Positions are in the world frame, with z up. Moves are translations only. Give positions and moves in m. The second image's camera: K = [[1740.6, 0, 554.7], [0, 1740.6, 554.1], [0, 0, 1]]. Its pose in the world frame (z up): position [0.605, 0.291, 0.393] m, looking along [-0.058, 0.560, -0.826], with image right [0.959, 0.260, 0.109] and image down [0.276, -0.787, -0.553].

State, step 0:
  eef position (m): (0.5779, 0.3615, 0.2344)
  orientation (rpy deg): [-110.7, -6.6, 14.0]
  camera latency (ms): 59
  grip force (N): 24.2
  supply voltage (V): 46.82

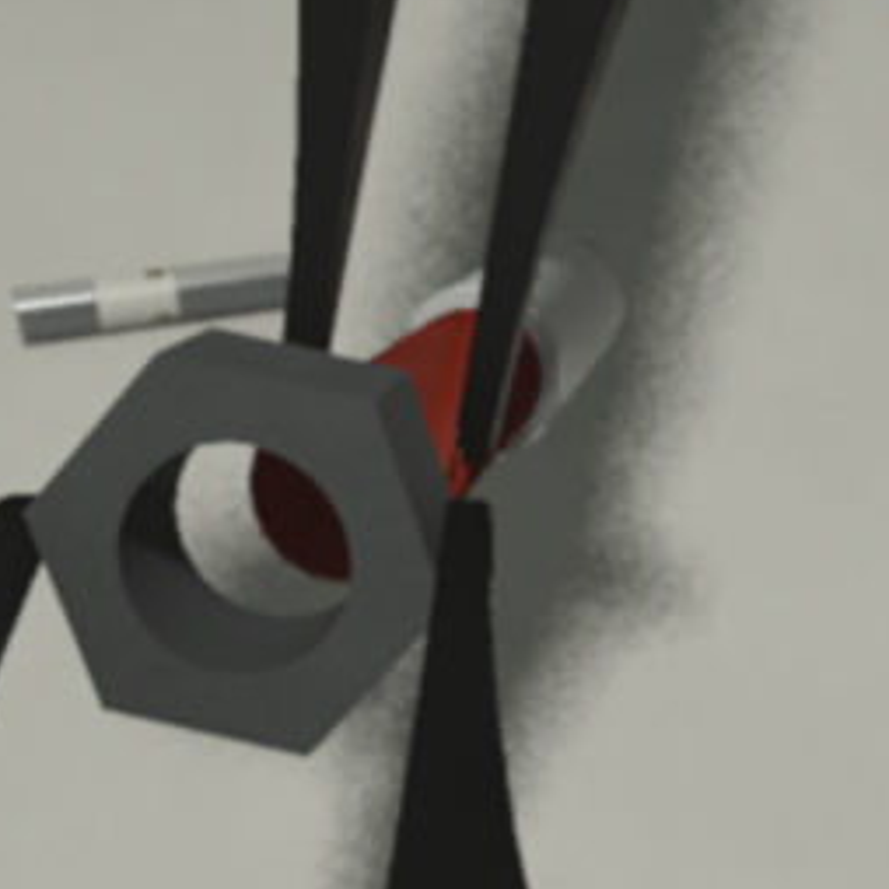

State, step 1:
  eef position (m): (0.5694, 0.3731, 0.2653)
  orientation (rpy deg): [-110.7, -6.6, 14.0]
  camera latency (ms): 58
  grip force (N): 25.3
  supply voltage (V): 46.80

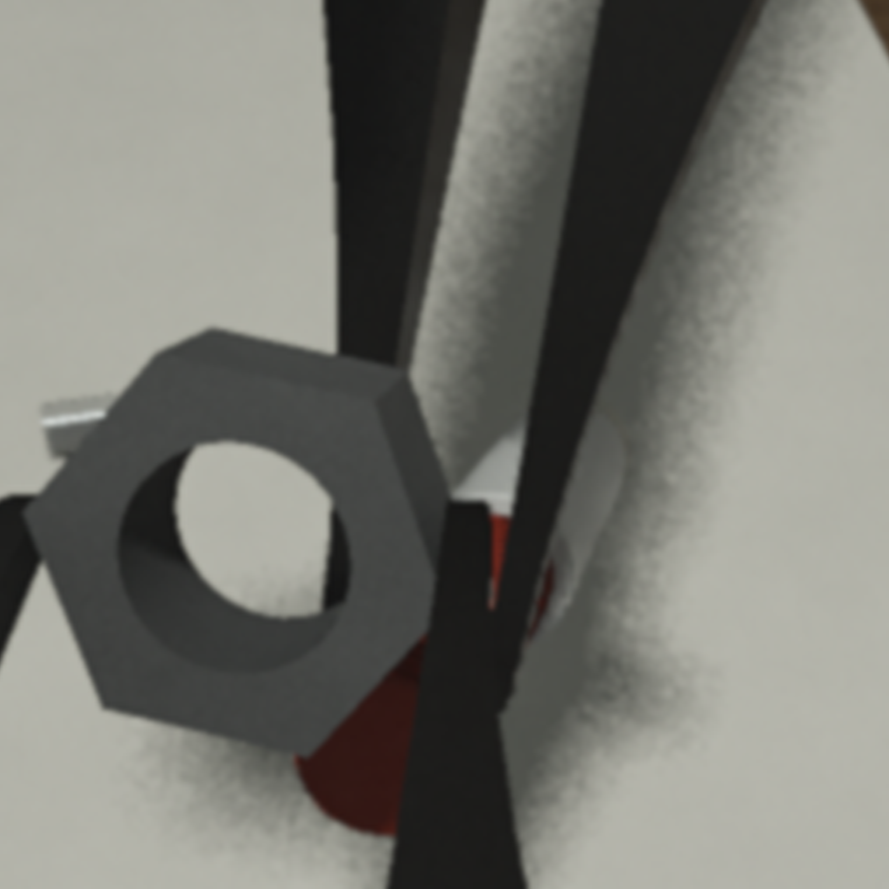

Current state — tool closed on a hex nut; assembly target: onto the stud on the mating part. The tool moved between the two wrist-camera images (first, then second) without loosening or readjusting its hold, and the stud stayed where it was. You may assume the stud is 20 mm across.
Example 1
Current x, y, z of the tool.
(0.5694, 0.3731, 0.2653)
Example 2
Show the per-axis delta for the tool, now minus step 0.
(-0.0085, 0.0116, 0.0309)
